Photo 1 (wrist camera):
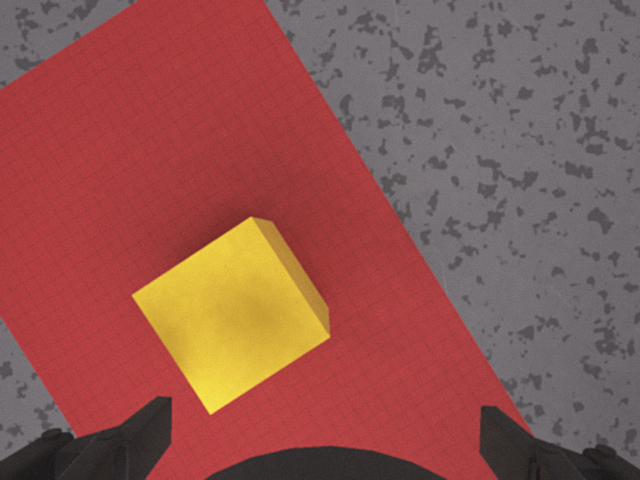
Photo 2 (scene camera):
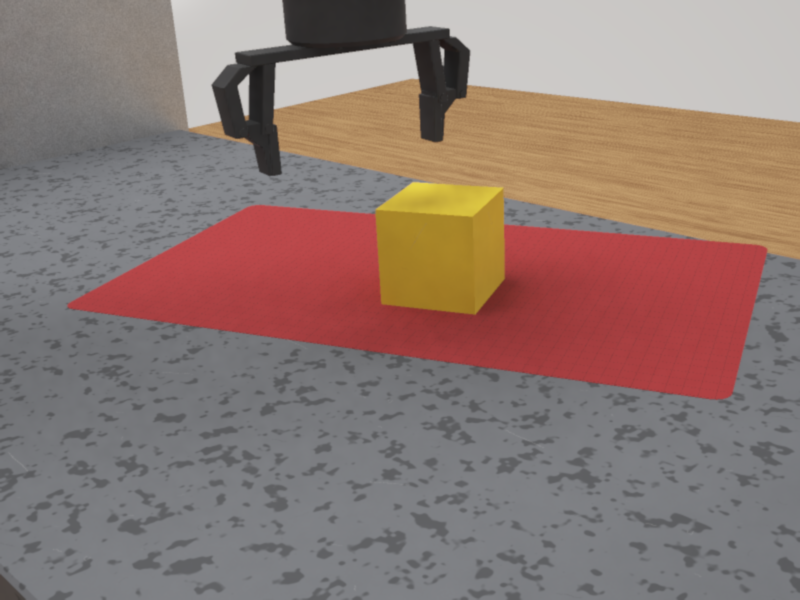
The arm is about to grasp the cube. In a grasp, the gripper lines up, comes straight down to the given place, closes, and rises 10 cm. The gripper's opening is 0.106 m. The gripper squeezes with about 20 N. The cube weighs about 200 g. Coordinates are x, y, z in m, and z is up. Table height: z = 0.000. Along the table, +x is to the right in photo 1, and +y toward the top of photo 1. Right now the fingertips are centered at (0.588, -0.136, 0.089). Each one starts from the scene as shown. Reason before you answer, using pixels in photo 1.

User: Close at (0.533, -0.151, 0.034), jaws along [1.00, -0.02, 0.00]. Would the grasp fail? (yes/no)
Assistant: Open fingertips: (110, 391) and (320, 396)
Their height above the table: 0.034 m
Way in: clear.
The fingers overlap it by 0.027 m from their tips.
They only catch its edge, so the first finger pushes it aside.
Answer: yes

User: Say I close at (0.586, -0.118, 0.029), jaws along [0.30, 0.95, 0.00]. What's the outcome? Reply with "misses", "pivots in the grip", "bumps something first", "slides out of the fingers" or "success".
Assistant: Open fingertips: (290, 423) and (351, 227)
Their height above the table: 0.029 m
Way in: clear.
The fingers overlap it by 0.032 m from their tips.
They meet a corner or a slope.
That's too steep for friction to hold.
Answer: slides out of the fingers
